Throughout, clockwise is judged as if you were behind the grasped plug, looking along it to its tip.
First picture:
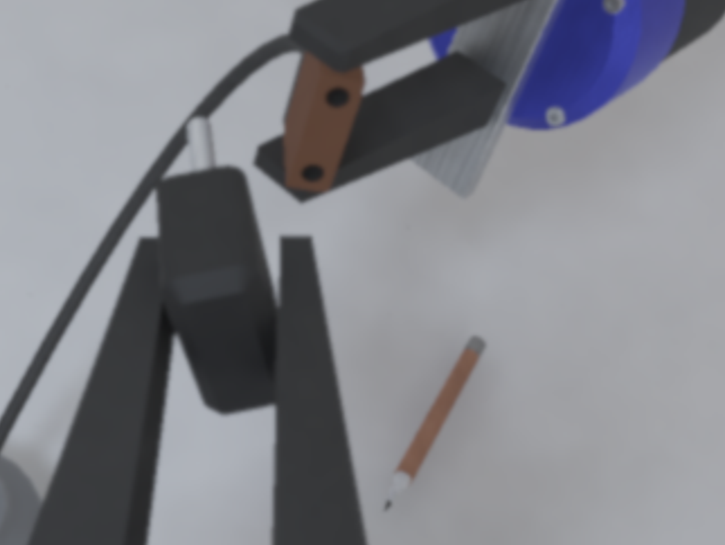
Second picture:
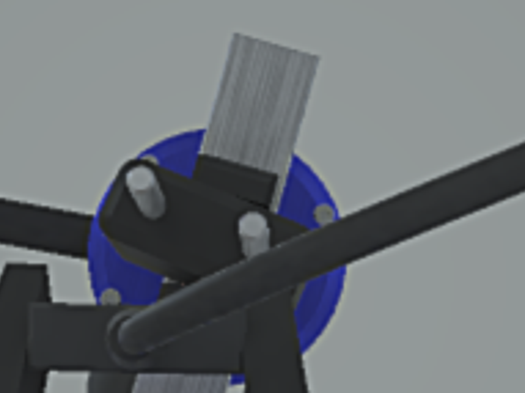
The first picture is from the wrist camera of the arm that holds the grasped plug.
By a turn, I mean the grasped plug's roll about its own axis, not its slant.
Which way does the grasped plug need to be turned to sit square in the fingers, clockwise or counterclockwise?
clockwise
